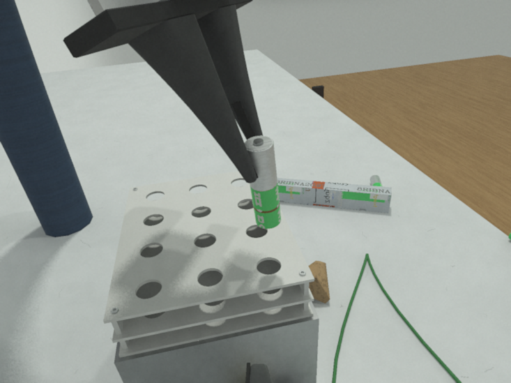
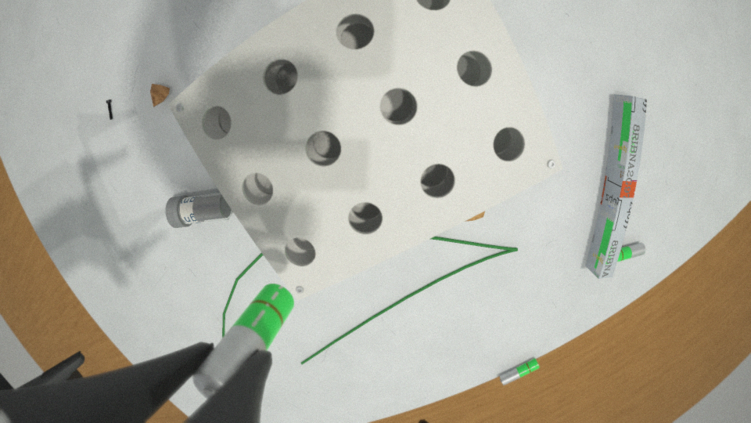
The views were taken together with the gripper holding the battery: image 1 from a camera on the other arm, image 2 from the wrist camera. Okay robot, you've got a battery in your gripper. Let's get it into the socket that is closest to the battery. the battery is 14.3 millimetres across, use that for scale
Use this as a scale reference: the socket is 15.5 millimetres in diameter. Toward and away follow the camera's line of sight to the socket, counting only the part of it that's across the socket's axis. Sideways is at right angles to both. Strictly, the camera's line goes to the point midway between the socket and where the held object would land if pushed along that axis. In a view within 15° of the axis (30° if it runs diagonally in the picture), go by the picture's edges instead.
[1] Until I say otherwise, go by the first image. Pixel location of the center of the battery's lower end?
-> (268, 220)
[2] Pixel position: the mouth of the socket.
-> (268, 265)
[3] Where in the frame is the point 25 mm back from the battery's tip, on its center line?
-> (263, 185)
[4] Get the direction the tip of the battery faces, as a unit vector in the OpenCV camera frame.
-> [0.12, 0.76, 0.64]
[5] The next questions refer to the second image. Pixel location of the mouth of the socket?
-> (299, 252)
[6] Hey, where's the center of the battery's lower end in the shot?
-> (277, 298)
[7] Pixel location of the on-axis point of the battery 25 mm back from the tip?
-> (249, 338)
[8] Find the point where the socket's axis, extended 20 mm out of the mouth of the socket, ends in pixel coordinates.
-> (289, 273)
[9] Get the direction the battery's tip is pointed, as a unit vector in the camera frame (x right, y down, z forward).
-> [0.16, -0.35, 0.92]
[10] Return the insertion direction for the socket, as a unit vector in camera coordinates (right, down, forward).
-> [0.02, -0.36, 0.93]
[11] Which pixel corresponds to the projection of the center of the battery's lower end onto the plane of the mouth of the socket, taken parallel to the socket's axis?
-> (297, 255)
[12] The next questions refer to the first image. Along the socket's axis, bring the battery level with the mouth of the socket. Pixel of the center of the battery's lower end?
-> (271, 267)
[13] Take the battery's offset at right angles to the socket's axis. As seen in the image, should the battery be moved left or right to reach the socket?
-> Left
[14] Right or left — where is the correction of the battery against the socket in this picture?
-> Left
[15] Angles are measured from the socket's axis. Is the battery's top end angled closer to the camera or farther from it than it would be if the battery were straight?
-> It's angled closer to the camera.
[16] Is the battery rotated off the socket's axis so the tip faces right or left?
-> Right
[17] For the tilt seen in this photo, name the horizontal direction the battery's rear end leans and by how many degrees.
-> Left, 3°
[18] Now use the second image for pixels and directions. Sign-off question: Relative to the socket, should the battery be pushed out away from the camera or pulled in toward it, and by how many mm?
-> In toward the camera, 2.4 mm
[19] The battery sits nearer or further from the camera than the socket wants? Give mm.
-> Further, 2.4 mm.
